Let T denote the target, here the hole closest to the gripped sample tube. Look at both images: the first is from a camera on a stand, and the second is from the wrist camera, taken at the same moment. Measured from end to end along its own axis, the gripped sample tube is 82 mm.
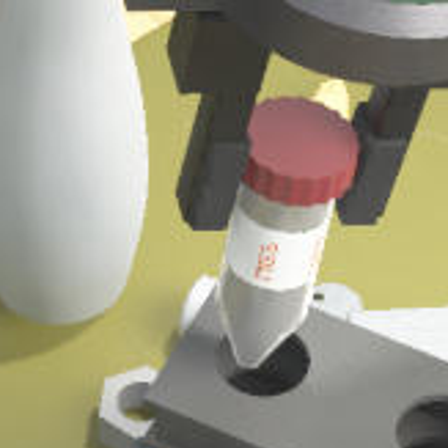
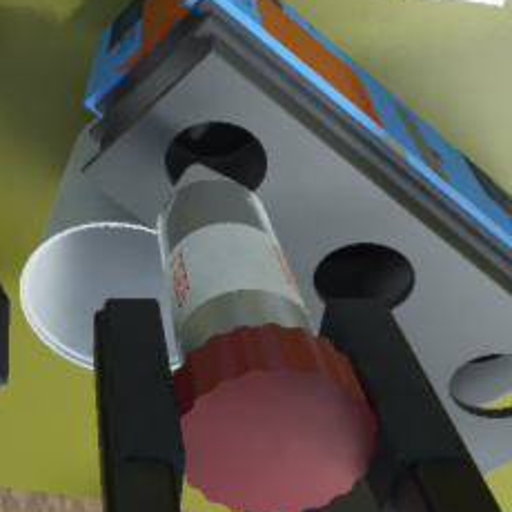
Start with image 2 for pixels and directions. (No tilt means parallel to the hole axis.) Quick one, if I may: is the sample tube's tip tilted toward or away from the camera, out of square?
Away
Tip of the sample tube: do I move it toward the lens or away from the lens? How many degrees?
Toward the lens, 4°
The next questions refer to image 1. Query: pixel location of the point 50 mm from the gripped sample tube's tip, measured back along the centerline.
(277, 228)
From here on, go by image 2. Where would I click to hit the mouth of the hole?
(215, 164)
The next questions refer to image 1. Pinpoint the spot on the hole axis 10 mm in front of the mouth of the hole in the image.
(265, 336)
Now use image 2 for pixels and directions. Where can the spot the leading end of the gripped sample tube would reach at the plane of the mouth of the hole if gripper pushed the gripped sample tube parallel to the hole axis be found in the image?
(196, 168)
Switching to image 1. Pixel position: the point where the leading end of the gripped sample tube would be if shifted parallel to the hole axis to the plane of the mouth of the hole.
(247, 366)
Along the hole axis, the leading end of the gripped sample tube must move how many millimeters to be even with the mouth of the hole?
2.7 mm
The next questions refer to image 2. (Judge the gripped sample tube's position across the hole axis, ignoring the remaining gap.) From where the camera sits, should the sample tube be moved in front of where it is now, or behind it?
in front
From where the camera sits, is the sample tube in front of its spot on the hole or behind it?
behind
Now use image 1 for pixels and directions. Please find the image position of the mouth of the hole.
(262, 358)
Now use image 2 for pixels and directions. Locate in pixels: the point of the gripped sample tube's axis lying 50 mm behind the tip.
(234, 305)
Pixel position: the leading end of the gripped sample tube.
(196, 174)
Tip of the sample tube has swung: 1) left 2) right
1
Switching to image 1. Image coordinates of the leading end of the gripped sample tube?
(247, 360)
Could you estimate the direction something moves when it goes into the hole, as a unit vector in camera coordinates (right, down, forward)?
[-0.02, 0.50, 0.86]
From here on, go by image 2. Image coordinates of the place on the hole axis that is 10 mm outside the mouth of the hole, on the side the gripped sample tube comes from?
(217, 187)
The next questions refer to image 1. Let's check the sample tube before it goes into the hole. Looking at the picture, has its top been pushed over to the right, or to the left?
Right
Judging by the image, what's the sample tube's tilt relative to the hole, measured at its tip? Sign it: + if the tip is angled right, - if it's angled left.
-5°
